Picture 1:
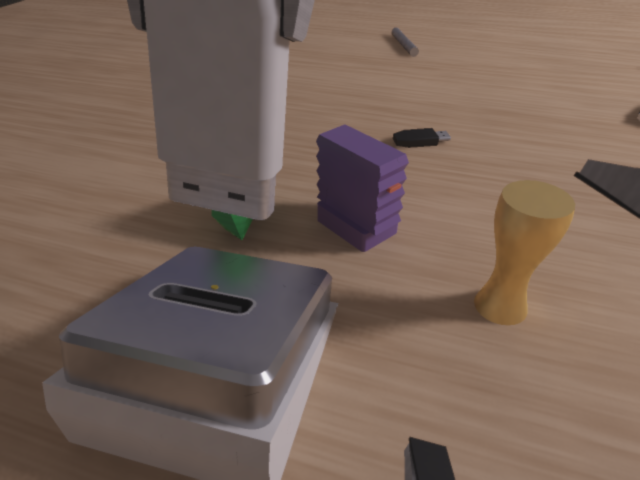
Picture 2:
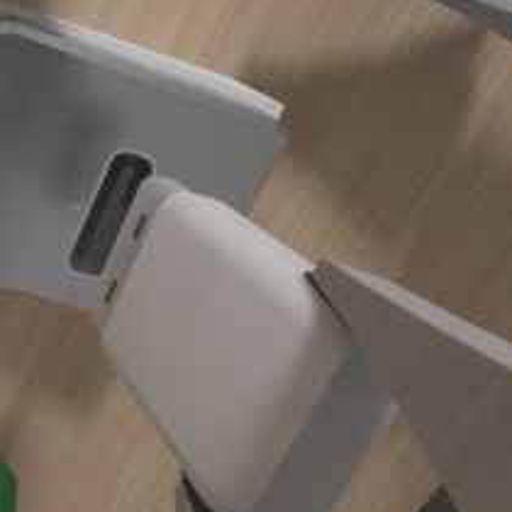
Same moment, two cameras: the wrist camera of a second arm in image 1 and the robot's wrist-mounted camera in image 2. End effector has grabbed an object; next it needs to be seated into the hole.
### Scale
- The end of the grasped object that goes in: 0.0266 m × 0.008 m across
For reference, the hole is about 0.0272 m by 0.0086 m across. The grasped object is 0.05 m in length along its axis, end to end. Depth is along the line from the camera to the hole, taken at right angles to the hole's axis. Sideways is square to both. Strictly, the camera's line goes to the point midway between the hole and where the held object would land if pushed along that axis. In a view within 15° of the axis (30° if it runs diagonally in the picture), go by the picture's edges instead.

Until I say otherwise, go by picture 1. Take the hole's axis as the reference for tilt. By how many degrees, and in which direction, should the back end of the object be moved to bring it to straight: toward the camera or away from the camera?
11°, away from the camera
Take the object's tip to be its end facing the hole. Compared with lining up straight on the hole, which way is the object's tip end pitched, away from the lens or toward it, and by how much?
Away from the lens, 11°
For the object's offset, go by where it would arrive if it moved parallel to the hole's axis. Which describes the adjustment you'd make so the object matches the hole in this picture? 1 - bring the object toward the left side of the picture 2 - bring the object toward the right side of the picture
1
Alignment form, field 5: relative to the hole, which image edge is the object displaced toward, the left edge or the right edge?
Right edge
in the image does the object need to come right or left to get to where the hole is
left
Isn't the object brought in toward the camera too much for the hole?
No
